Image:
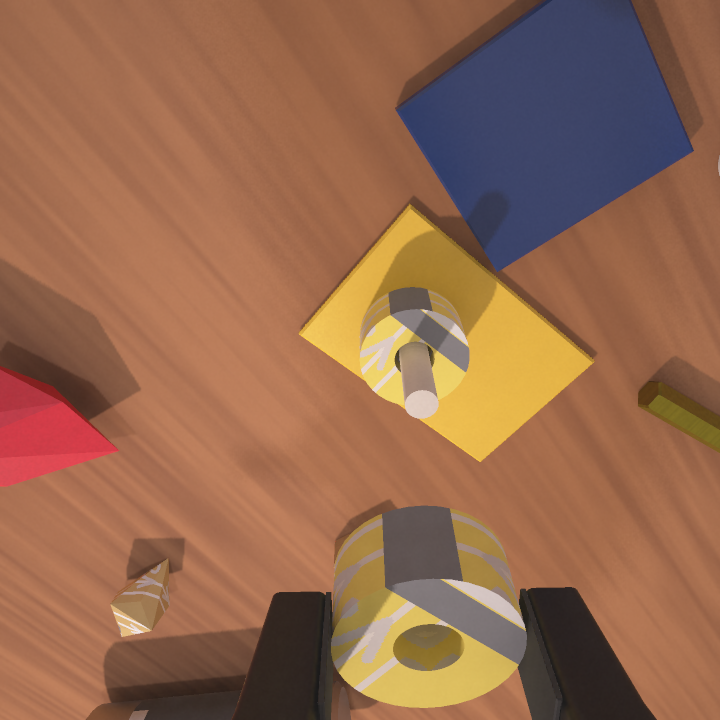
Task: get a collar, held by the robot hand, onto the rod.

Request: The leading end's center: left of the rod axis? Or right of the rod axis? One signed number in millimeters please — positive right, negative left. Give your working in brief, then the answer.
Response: Leading end at (420, 569), rod at (421, 404)
Gap along the axis ≈ 42.6 mm
Pushed straight on, it lands at (403, 414)
Its miss has a component of 19.3 px left
Scale that way ≈ 4.73 px/mm
Offset = 19.3 / 4.73 = 4.1 mm
Answer: -4.1
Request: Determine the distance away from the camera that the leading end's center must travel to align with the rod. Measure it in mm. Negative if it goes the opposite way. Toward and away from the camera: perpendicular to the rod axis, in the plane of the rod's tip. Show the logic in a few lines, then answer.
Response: Leading end at (420, 569), rod at (421, 404)
Gap along the axis ≈ 42.6 mm
Pushed straight on, it lands at (403, 414)
Its miss has a component of 7.3 px away from the camera
Scale that way ≈ 3.94 px/mm
Offset = 7.3 / 3.94 = 1.9 mm
Answer: -1.9
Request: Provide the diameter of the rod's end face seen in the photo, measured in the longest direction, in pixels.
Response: 34 px
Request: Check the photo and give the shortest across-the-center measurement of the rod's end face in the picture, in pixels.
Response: 28 px
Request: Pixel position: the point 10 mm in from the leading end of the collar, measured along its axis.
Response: (426, 625)
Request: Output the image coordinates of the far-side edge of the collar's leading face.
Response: (428, 626)
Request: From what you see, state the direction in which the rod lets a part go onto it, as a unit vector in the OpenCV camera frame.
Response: [-0.02, -0.48, 0.87]
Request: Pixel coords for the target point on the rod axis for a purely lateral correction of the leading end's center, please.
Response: (445, 558)
